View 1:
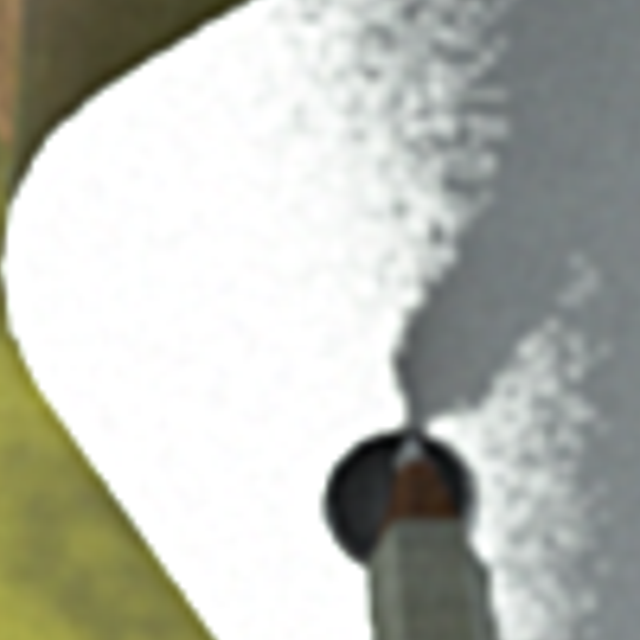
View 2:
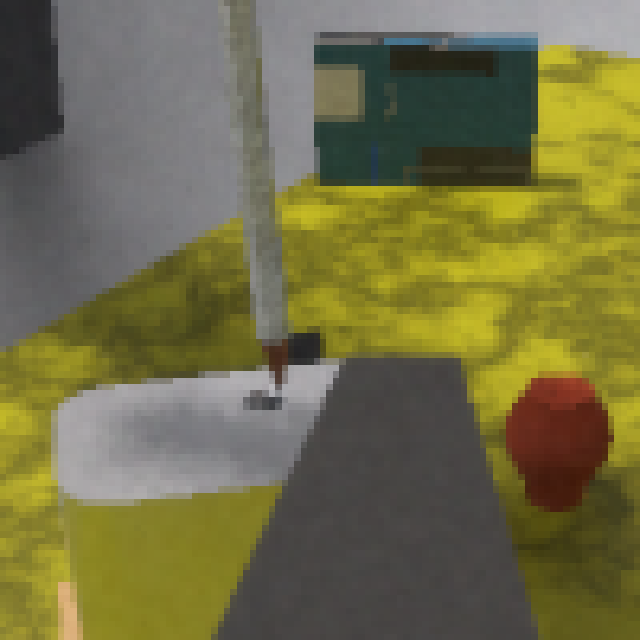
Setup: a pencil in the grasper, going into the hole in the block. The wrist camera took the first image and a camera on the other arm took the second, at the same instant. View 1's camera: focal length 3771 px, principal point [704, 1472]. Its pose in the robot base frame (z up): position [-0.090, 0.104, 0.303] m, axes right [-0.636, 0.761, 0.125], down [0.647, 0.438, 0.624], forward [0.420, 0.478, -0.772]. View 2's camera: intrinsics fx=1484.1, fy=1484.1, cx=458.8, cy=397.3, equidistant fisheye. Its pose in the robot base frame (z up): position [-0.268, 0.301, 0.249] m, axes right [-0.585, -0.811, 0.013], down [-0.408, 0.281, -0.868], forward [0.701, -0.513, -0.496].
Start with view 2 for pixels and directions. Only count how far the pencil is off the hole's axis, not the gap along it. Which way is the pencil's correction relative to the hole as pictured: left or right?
Left
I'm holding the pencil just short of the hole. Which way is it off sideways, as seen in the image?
Right.
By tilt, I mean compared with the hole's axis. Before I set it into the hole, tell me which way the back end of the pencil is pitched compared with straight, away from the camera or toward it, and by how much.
Away from the camera by 2°
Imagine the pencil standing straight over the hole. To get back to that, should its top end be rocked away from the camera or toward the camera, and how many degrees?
Toward the camera, 2 degrees.
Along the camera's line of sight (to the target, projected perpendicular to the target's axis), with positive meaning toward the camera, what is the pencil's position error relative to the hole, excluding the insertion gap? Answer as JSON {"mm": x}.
{"mm": 2.5}
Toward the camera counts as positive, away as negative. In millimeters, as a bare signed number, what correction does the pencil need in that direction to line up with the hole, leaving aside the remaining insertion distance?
-2.5
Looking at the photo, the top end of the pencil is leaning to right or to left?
left
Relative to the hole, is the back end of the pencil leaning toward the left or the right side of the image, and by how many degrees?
Toward the left side, 4 degrees
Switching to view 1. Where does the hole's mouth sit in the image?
[399, 504]
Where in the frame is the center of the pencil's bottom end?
[412, 442]
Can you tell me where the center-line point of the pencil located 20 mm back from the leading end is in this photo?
[431, 618]
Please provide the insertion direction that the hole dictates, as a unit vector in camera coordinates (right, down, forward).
[-0.13, -0.62, 0.77]
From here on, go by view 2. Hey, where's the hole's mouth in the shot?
[264, 399]
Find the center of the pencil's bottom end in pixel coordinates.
[281, 399]
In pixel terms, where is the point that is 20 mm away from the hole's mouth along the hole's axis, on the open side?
[259, 316]
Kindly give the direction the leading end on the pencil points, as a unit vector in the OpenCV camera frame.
[0.06, 0.88, 0.46]
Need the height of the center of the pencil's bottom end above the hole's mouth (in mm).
1.2 mm
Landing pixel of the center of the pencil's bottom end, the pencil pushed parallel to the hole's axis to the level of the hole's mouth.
[282, 404]
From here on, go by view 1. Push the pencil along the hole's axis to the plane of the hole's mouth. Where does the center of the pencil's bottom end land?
[411, 433]
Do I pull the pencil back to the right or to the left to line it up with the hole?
left
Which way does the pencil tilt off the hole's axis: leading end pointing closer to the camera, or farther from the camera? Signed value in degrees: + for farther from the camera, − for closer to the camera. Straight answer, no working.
-4
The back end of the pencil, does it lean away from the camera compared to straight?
Yes
